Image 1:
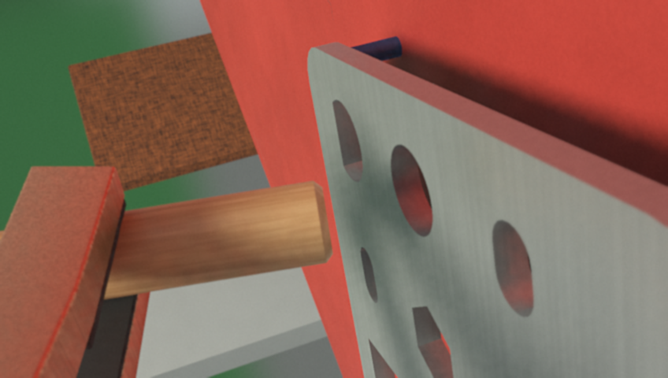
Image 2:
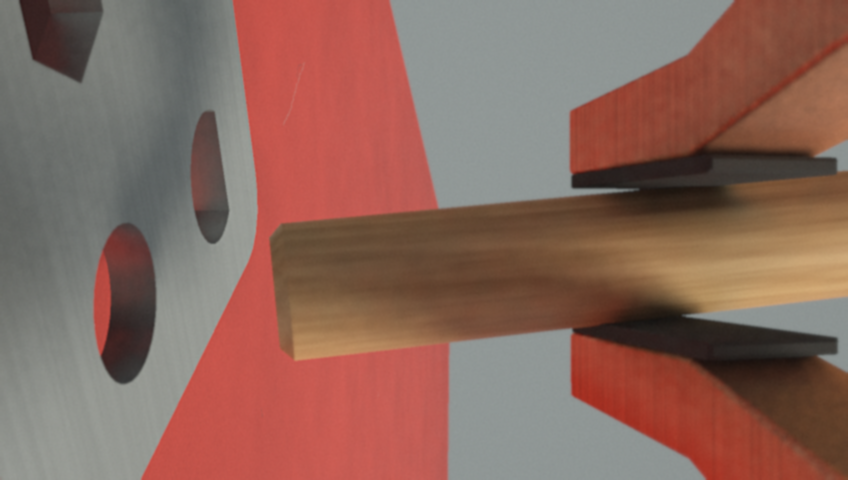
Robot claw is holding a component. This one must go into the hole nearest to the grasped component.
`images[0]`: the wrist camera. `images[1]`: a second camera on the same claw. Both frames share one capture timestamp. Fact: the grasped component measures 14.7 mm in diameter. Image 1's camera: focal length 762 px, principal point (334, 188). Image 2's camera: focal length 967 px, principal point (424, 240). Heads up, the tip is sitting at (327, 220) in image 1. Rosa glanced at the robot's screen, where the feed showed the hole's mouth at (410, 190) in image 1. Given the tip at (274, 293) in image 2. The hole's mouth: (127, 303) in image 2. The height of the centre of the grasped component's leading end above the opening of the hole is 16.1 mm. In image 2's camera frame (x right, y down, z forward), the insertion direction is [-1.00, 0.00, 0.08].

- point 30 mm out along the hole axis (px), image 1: (251, 239)
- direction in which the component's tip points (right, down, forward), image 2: [-0.98, 0.10, -0.16]

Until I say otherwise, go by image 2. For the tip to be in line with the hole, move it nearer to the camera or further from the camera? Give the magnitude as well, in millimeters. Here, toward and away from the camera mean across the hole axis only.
0.2 mm further
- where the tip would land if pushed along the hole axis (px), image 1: (410, 195)
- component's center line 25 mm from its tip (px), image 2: (503, 269)
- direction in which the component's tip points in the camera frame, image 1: [0.99, -0.16, 0.02]
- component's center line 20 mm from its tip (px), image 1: (215, 238)
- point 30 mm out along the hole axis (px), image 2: (404, 303)
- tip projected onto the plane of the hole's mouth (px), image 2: (127, 293)

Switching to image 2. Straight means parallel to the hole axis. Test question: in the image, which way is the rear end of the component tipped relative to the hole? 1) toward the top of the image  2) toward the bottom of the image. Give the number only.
1

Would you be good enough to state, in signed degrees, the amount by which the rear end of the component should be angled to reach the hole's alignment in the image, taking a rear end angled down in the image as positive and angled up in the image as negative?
+6.1°

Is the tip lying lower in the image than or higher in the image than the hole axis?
higher

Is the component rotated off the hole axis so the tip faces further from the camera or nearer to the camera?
nearer

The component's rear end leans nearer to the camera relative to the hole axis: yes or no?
no

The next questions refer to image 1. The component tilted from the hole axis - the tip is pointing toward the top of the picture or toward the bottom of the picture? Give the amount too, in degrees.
7.7° down

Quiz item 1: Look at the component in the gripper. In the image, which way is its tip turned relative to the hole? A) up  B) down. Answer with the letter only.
B
